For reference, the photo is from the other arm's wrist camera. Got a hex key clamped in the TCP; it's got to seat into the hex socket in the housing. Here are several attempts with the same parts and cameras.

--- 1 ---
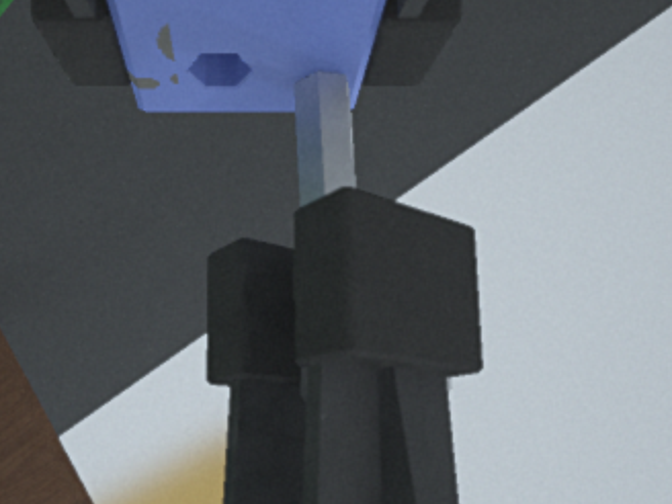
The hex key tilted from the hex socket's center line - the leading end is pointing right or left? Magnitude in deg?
Left, 2°
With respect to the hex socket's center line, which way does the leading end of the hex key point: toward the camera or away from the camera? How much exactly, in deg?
Toward, 2°
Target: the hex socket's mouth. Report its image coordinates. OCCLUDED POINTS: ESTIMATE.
(219, 71)

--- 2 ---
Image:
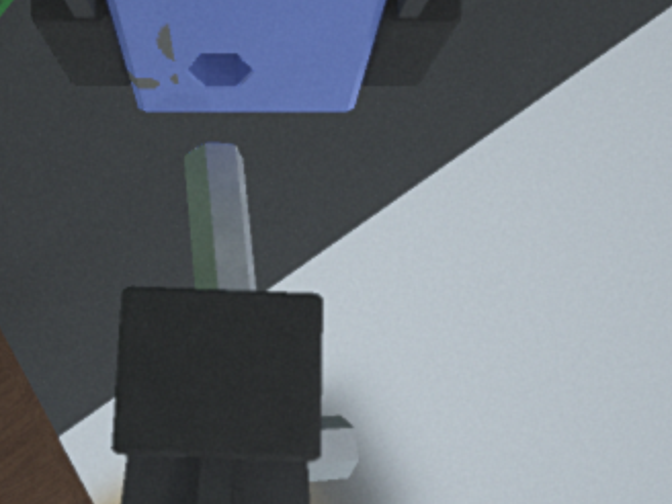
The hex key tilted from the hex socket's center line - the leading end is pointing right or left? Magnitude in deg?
Left, 5°
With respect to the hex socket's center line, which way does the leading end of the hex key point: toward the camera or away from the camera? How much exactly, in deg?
Away, 1°
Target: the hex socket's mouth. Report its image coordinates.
(219, 71)

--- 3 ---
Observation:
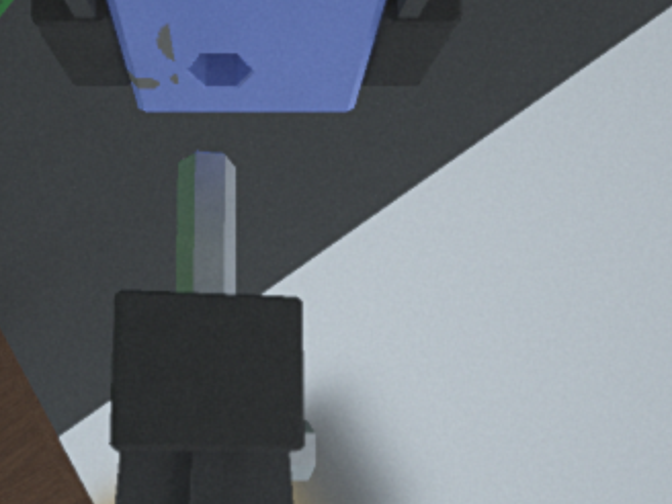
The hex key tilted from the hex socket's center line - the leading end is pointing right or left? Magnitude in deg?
0°
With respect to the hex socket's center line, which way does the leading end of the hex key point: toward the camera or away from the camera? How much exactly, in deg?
0°
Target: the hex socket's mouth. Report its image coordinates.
(219, 71)

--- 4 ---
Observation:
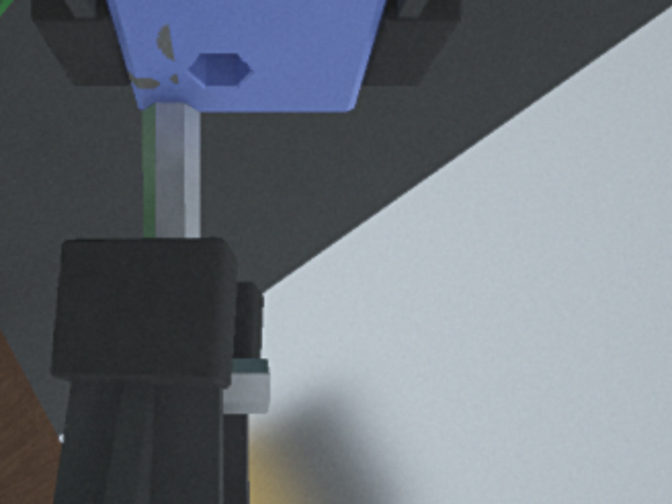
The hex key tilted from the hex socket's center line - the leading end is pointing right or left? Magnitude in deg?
Left, 1°
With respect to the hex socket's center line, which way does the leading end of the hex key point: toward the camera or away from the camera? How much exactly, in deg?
Toward, 11°
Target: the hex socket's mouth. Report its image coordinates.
(219, 71)

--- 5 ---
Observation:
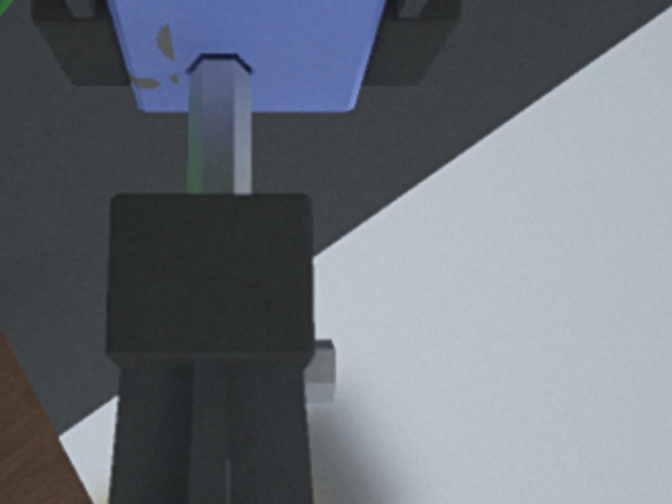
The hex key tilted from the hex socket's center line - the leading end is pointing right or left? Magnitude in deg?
0°
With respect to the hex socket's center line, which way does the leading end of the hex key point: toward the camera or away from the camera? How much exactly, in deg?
0°
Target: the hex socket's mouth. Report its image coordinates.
(219, 71)
